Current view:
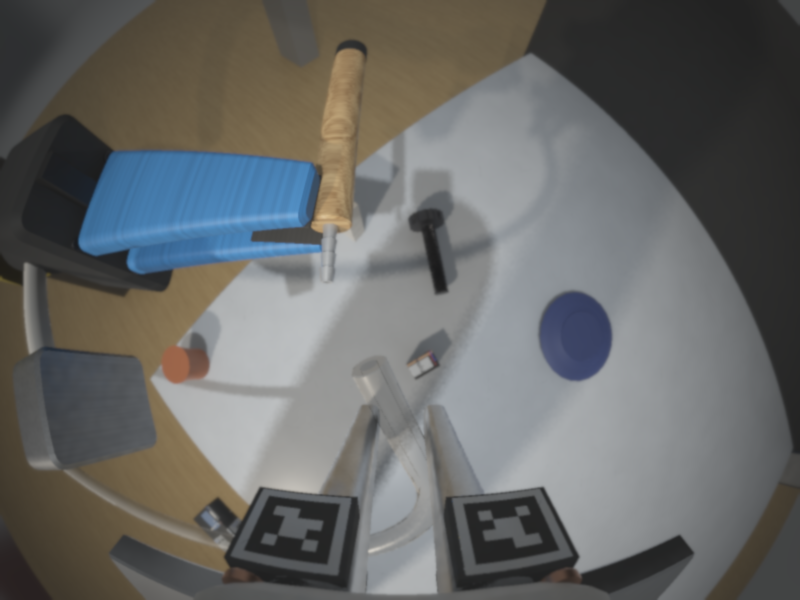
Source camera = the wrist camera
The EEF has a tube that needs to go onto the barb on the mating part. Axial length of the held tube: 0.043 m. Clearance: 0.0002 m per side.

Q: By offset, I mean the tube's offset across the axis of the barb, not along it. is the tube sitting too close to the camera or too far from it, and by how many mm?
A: too close to the camera, 2.0 mm
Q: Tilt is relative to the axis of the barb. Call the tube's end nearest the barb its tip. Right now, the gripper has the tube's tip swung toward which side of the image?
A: Left
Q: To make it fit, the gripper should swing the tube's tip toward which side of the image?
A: Right
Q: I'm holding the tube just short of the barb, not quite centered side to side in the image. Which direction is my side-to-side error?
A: Rightward.
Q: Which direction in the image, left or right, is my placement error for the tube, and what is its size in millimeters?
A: Right, 11.2 mm
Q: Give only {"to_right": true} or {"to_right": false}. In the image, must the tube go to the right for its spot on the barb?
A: {"to_right": false}
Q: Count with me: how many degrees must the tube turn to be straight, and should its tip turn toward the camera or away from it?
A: 24 degrees, away from the camera.
